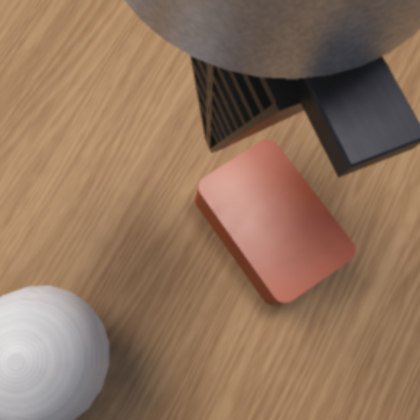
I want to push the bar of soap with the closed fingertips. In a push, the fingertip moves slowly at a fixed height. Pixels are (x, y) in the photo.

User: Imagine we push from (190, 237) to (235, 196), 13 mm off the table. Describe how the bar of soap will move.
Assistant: It slides, and turns clockwise by about 20° (seen from above).
